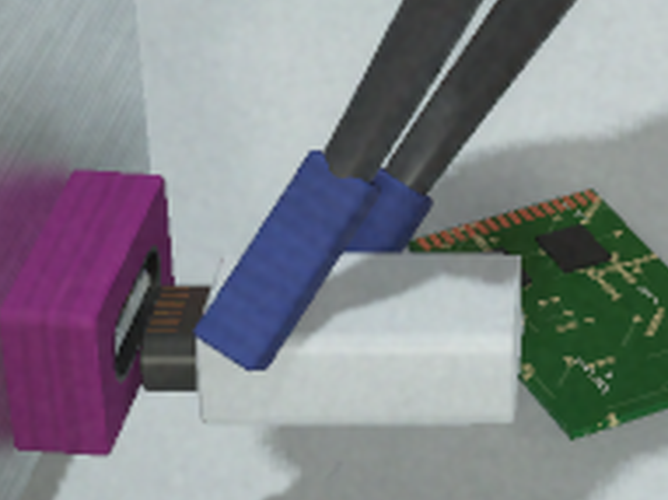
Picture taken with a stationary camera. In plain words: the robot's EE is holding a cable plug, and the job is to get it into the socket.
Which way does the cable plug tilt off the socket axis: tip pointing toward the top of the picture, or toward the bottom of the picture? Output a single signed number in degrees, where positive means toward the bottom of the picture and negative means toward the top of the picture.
4
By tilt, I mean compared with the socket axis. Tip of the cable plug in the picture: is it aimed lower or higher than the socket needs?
lower
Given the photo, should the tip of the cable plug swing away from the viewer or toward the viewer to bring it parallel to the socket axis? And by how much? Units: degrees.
away, 5°
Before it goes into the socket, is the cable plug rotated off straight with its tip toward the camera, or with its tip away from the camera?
It's rotated with its tip toward the camera.
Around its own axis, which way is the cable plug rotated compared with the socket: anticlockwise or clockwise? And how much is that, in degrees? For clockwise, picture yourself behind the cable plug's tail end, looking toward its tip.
clockwise, 9°
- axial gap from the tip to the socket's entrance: 0.16 cm
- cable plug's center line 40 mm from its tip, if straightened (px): x=467, y=360
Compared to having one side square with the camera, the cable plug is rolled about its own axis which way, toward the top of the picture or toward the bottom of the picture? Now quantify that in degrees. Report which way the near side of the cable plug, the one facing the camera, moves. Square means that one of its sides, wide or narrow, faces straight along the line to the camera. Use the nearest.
down, 26°
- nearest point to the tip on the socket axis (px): x=150, y=314
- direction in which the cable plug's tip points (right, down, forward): [-1.00, 0.00, -0.07]
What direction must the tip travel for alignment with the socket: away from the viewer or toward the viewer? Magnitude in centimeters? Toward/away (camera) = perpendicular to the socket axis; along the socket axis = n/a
toward, 0.22 cm
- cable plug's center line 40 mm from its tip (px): x=471, y=336
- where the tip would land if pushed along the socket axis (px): x=139, y=337
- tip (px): x=152, y=337
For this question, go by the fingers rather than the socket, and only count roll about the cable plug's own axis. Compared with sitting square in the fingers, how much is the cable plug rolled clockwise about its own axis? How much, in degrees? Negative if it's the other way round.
-26
